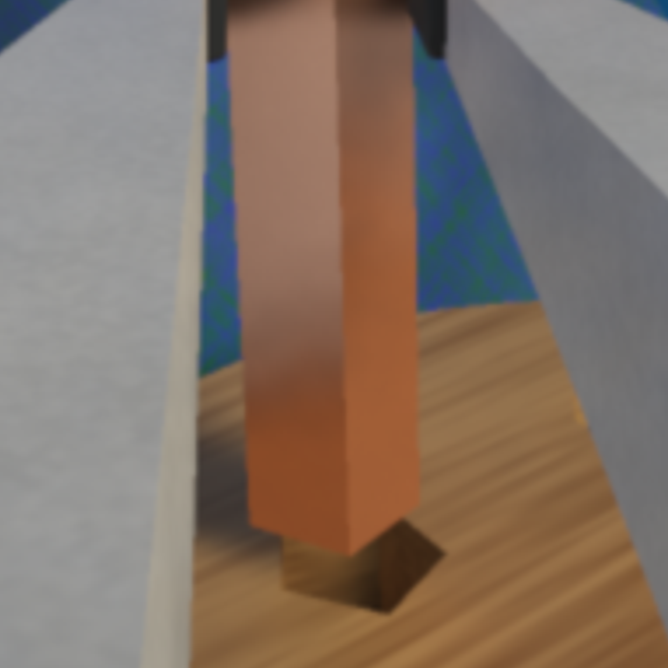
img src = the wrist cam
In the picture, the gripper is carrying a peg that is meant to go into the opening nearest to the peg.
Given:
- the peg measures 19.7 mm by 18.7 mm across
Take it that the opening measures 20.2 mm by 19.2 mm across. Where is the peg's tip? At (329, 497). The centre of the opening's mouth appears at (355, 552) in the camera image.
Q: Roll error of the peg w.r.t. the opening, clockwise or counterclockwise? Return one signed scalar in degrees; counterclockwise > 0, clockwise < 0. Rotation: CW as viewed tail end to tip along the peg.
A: -7
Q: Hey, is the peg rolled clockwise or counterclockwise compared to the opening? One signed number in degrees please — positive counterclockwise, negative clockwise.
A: -7
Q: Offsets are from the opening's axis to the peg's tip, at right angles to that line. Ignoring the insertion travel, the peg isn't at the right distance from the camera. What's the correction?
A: Bring it closer to the camera.
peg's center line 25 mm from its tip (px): (323, 301)
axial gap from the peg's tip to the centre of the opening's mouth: 7 mm
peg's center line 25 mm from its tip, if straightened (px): (323, 301)
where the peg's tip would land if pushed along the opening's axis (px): (330, 545)
